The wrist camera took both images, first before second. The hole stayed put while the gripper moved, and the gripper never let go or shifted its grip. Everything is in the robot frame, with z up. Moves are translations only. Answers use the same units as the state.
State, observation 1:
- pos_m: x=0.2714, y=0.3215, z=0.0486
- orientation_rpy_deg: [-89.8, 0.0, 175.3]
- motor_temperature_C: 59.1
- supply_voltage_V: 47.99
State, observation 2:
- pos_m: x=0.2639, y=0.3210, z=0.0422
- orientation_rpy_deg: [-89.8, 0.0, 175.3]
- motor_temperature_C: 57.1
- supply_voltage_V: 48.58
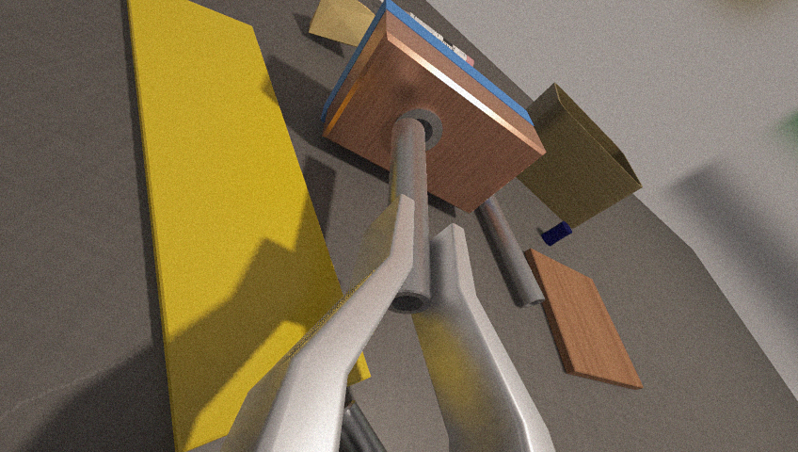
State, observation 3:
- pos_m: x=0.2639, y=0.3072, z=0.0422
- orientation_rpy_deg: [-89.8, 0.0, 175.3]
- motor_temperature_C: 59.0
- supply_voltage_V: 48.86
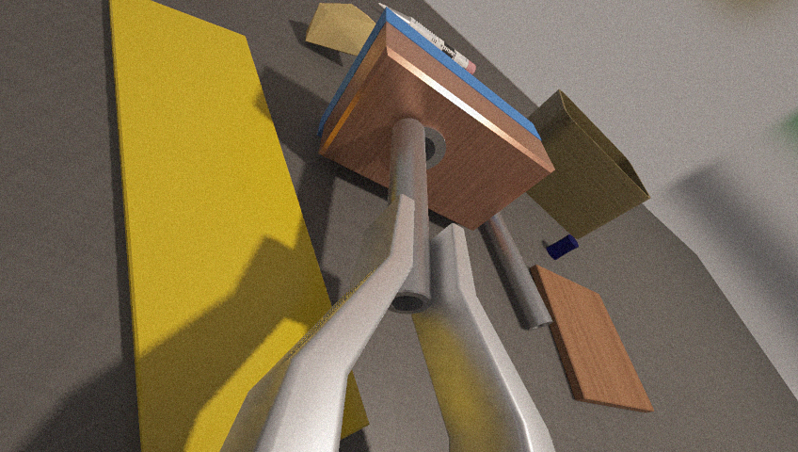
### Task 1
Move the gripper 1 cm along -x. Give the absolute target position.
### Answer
x=0.2539, y=0.3072, z=0.0422

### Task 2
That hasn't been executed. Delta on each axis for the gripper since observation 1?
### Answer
x=-0.0075, y=-0.0143, z=-0.0064
